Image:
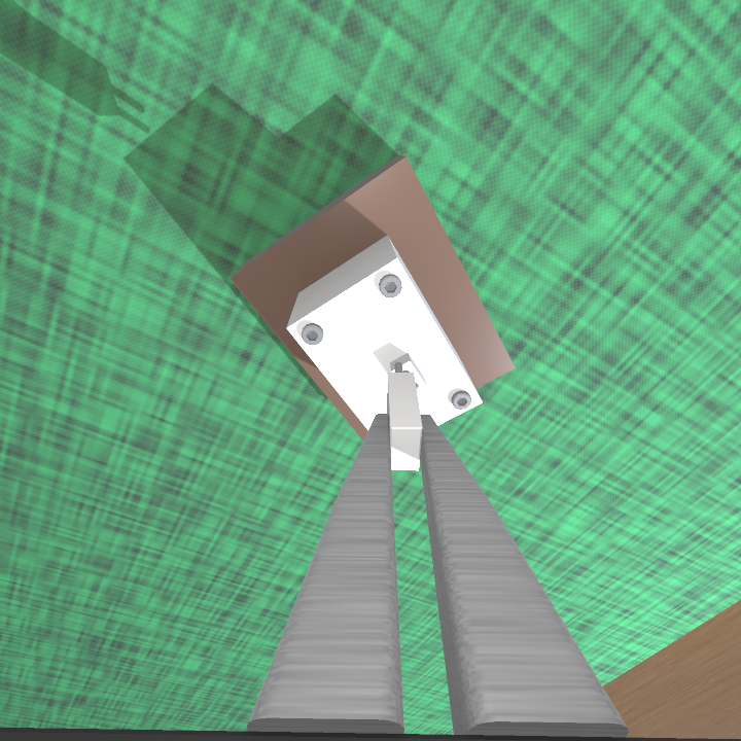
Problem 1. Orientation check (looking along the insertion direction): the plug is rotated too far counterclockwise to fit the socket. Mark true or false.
False
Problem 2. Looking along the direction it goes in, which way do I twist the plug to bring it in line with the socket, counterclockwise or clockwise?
Twist it 32° counterclockwise.
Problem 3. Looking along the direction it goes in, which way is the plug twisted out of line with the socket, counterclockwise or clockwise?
It's twisted 32° clockwise out of line.
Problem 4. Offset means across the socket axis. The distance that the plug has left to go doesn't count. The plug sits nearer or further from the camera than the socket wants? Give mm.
Nearer, 11.5 mm.
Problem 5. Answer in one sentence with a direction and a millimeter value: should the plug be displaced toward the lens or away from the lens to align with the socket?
It should be displaced 11.5 mm away from the lens.
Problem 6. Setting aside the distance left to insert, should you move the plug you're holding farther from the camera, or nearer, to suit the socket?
Farther
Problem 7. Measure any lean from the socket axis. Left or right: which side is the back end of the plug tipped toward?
Left
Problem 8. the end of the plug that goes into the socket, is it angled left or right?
right
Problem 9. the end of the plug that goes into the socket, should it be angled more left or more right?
left
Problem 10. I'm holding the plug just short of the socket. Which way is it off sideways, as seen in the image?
Left.
